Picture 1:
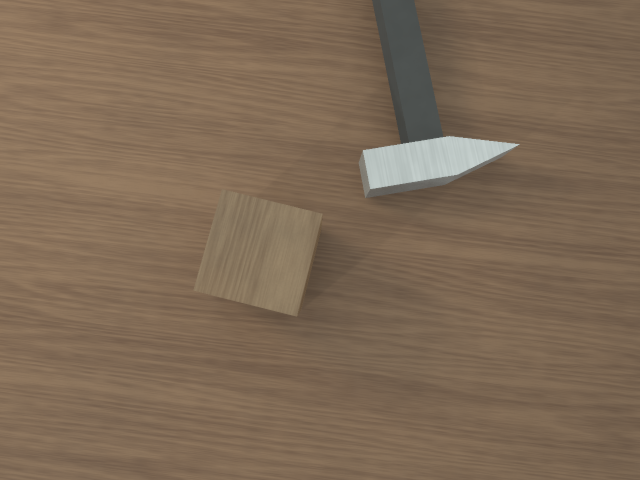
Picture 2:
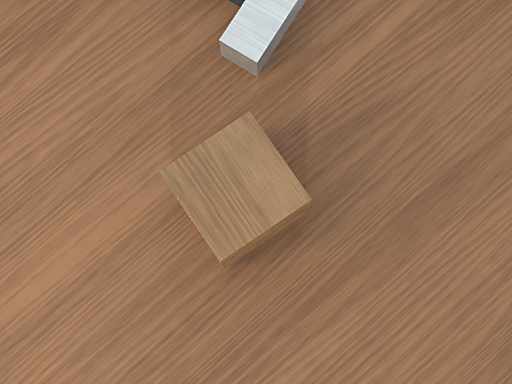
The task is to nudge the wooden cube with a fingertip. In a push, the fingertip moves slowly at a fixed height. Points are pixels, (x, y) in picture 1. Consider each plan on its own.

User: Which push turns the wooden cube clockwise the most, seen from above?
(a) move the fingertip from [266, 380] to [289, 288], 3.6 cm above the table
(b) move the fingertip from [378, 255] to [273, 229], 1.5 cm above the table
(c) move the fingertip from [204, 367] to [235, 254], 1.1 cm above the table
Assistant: (c)

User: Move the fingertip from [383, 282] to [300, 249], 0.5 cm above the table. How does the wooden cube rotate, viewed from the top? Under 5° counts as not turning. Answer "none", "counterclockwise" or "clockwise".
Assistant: counterclockwise
